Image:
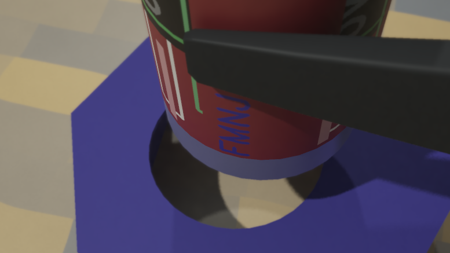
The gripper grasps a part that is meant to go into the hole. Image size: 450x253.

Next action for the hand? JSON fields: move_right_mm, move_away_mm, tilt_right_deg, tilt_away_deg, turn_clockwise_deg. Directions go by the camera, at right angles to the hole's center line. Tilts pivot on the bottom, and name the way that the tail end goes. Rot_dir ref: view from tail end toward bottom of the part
{"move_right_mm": -6.6, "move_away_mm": -1.4, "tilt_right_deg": 0, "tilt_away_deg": 0, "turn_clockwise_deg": 0}
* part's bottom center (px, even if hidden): x=261, y=99
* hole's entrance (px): x=236, y=147
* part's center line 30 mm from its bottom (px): x=264, y=12
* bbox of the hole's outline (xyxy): [149, 78, 324, 228]
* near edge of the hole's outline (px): x=235, y=228
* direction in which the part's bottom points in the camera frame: [-0.01, 0.49, 0.87]
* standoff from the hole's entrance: 20.9 mm
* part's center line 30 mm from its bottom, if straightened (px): x=264, y=12
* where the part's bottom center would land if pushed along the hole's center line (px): x=260, y=143
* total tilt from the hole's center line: 0.0 deg
